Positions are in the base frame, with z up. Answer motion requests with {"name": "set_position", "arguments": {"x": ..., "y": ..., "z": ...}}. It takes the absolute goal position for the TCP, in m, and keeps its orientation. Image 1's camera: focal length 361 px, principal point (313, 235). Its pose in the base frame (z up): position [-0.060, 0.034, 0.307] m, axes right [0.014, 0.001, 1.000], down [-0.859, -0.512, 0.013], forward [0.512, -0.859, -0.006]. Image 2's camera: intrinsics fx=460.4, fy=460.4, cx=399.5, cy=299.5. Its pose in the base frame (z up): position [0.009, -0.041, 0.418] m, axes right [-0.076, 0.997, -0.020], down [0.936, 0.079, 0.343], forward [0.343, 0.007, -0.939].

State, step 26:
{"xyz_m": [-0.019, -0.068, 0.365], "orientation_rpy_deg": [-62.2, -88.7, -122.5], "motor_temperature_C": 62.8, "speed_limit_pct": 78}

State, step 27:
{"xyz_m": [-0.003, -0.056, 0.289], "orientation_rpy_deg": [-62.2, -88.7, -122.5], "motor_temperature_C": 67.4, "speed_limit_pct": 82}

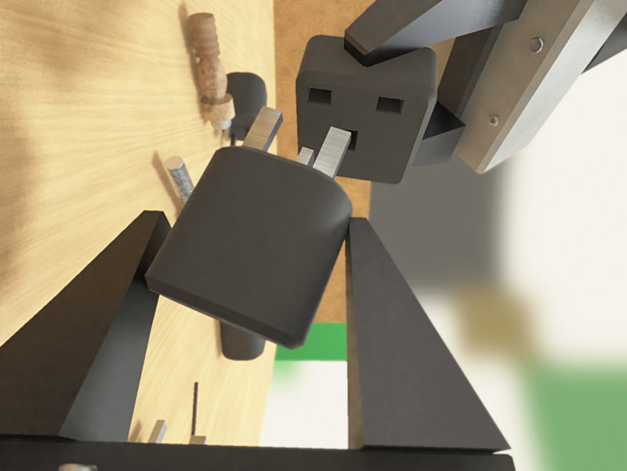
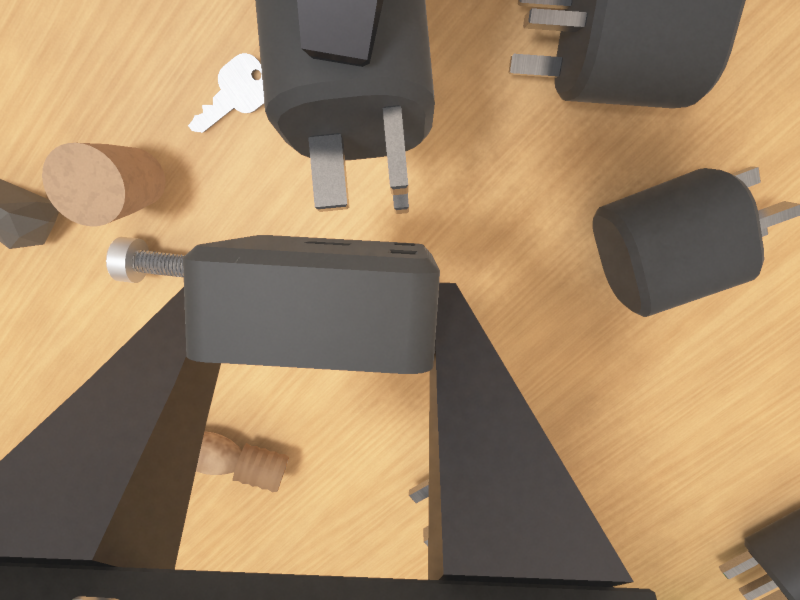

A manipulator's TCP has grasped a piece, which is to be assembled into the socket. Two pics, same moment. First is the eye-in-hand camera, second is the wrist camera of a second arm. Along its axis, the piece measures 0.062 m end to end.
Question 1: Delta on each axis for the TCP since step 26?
[0.016, 0.012, -0.076]
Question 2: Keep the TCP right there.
{"name": "set_position", "arguments": {"x": -0.003, "y": -0.056, "z": 0.289}}
